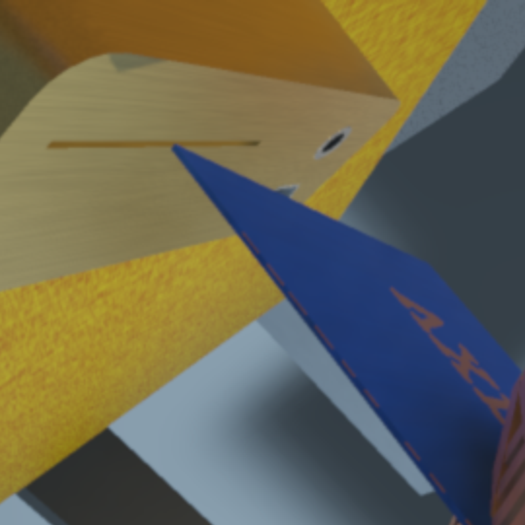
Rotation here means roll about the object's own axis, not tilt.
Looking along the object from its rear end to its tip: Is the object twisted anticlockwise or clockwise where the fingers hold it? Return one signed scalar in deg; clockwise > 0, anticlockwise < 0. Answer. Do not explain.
22

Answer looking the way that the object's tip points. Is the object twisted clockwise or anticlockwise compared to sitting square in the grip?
clockwise

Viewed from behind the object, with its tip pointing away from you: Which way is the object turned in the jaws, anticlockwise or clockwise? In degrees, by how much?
clockwise, 22°

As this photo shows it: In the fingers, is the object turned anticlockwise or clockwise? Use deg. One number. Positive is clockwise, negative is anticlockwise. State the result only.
22
